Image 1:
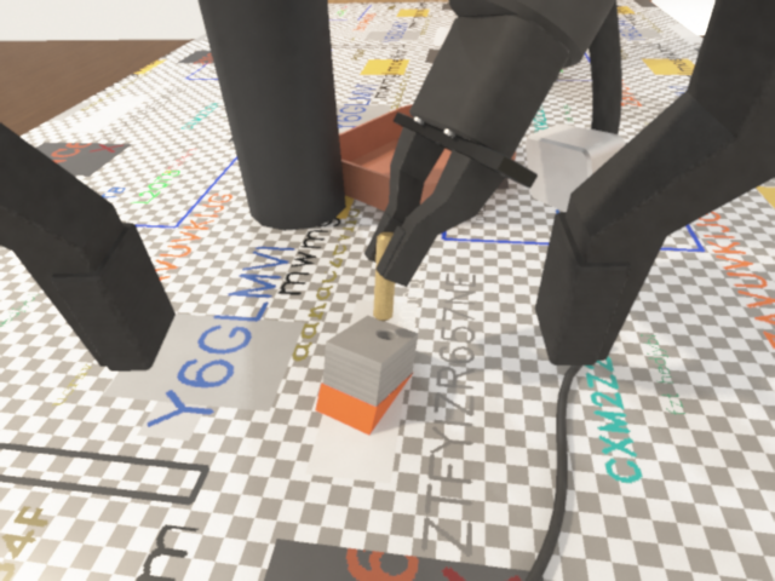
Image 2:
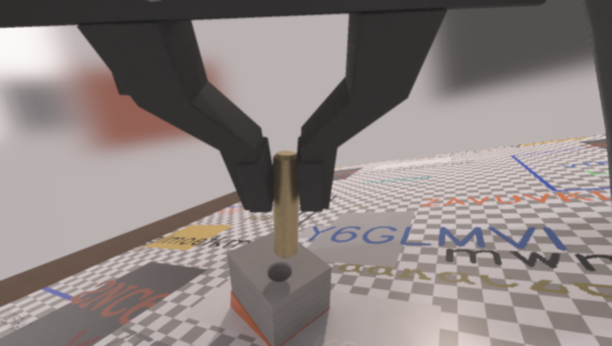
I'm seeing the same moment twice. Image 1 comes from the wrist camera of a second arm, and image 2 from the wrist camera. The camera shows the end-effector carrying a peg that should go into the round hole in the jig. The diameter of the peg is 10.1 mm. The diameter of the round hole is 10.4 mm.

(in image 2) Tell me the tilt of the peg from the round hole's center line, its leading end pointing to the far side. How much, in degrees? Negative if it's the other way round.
-3
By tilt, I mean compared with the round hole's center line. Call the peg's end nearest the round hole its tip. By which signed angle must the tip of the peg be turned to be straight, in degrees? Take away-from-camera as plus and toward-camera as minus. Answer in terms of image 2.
+3°
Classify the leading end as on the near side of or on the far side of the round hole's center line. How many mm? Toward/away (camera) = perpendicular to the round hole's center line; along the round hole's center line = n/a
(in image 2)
far side, 1.8 mm
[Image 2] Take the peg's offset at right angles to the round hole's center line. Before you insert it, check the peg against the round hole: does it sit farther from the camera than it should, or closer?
Farther
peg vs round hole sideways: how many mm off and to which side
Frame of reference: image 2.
3.0 mm, right
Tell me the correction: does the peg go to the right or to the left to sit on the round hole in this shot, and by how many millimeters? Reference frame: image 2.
To the left, 3.0 millimeters
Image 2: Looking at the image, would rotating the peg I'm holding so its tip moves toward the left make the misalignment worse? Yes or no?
Yes
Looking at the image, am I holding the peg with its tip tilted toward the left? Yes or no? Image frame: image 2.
Yes
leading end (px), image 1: [382, 318]
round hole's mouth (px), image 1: [386, 334]
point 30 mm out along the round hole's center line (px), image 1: [393, 279]
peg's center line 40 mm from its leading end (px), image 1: [387, 242]
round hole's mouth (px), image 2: [279, 271]
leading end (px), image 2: [286, 253]
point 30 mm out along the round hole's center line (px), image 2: [276, 210]
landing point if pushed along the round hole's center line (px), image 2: [286, 268]
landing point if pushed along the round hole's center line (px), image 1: [381, 332]
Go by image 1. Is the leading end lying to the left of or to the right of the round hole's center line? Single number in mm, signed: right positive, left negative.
-3.0
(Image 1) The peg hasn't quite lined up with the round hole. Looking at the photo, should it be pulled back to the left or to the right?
It should be pulled back to the right.
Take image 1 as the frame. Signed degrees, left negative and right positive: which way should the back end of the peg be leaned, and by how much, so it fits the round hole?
+3°
